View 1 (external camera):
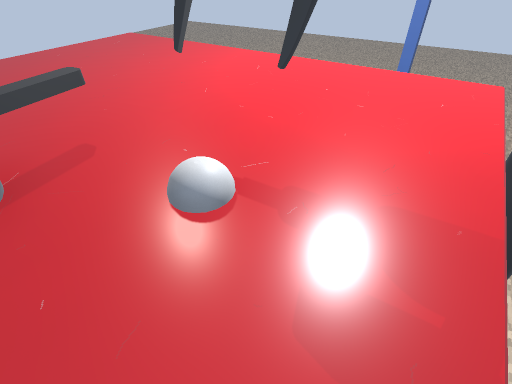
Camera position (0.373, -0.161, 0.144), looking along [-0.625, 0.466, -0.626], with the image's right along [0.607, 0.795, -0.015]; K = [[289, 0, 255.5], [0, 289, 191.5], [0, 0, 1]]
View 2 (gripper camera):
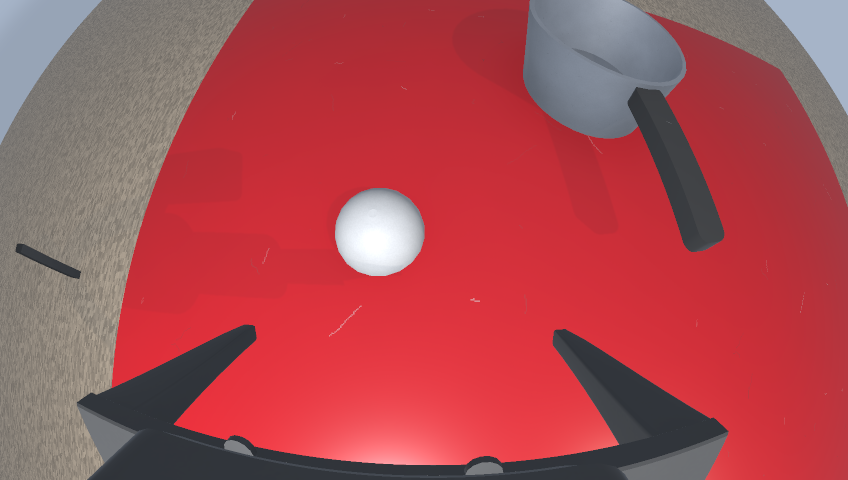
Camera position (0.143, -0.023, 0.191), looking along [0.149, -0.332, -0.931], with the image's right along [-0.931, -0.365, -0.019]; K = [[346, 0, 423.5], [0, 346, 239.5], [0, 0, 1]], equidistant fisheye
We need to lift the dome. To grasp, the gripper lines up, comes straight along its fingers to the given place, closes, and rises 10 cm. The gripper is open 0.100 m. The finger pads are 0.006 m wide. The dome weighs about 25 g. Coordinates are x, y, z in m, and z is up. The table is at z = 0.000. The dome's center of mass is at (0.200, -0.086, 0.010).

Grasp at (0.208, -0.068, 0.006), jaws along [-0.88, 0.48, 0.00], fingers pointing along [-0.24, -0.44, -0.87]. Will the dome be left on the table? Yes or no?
Yes
